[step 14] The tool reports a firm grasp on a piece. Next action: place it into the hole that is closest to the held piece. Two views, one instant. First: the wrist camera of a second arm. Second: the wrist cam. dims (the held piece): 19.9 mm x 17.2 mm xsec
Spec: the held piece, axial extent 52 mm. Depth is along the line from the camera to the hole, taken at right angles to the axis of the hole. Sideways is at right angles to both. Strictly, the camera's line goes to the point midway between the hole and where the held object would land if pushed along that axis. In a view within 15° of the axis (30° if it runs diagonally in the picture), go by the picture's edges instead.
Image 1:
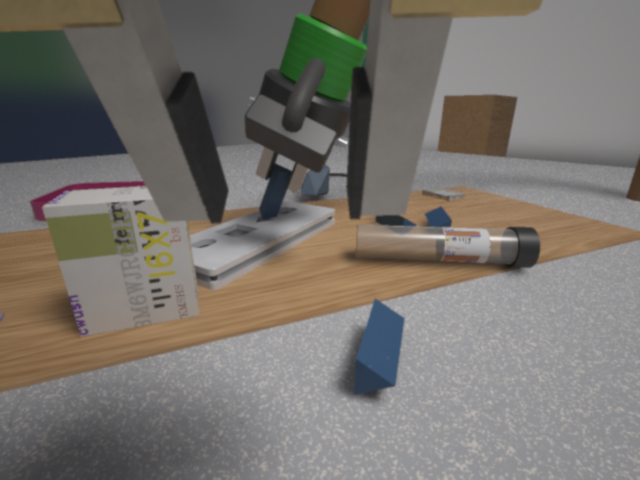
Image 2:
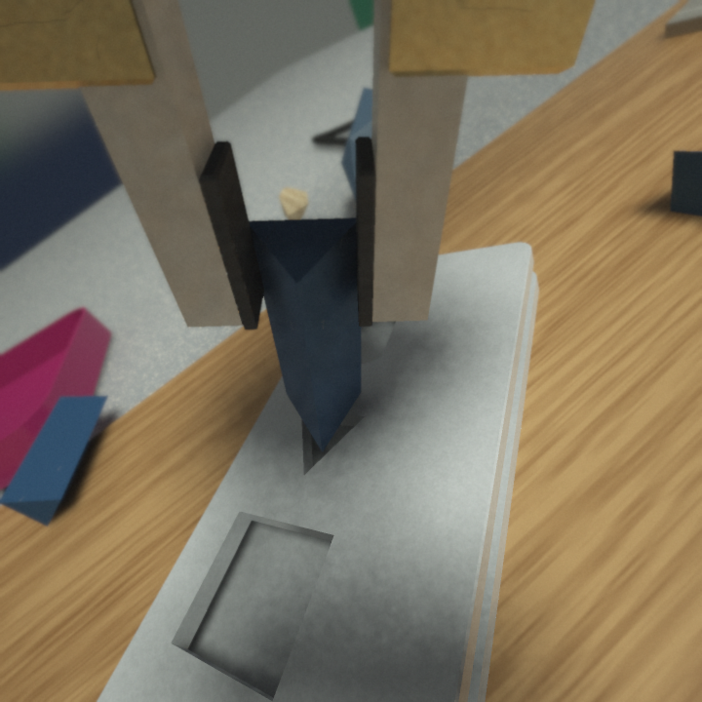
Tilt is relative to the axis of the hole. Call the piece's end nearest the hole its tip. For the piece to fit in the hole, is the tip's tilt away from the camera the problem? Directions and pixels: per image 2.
Yes
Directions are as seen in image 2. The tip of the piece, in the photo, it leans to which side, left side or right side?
left
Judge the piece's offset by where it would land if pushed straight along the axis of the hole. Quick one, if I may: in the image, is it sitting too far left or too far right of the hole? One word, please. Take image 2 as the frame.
right
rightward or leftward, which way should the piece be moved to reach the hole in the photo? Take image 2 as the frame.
leftward
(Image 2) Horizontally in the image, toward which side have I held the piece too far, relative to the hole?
The right.
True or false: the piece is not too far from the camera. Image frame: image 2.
False
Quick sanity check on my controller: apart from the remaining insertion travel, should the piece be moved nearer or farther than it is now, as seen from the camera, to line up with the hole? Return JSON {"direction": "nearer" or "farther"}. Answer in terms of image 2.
{"direction": "nearer"}
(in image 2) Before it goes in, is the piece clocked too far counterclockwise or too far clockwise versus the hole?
counterclockwise
